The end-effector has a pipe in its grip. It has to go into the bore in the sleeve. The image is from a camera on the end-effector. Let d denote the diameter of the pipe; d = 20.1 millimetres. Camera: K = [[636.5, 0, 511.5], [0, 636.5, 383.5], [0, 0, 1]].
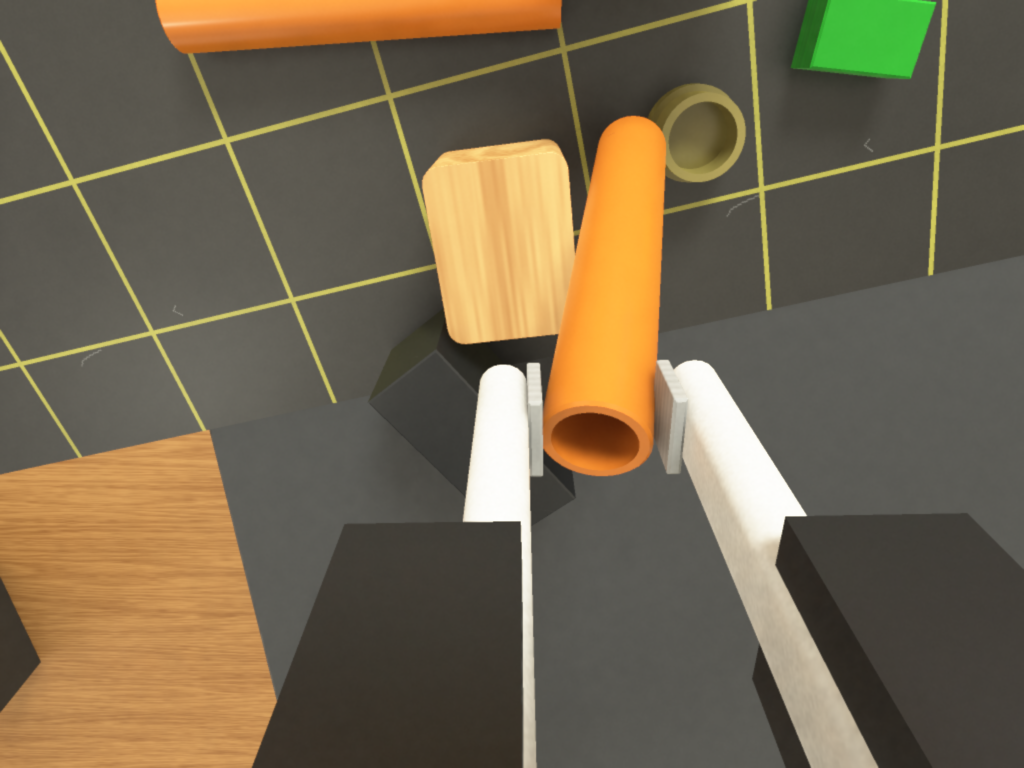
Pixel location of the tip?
(631, 149)

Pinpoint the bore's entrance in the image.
(702, 138)

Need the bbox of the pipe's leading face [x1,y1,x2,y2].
[598, 116, 665, 180]

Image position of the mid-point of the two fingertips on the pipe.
(596, 396)

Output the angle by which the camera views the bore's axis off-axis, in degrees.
16°

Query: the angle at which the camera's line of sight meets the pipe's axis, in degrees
25°

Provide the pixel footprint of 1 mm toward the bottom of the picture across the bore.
3.5

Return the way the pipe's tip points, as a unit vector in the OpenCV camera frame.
[0.19, -0.70, 0.69]

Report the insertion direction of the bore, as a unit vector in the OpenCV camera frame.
[0.01, -0.45, 0.89]

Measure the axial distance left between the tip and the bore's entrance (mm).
7.6 mm

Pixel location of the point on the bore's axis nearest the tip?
(709, 141)

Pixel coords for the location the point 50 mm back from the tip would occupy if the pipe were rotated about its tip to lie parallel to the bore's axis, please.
(665, 175)

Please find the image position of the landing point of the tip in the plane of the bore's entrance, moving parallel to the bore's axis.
(627, 146)

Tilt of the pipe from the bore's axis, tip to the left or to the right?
right

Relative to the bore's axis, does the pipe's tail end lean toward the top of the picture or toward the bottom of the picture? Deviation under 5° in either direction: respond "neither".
down

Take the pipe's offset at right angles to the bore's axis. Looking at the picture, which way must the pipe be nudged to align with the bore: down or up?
Up
